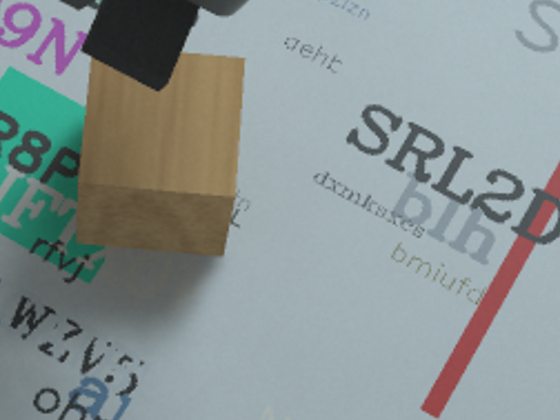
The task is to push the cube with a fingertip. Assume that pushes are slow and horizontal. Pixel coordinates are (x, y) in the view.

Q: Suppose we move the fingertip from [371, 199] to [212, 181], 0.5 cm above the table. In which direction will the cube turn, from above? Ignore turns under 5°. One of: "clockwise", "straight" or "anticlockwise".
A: straight
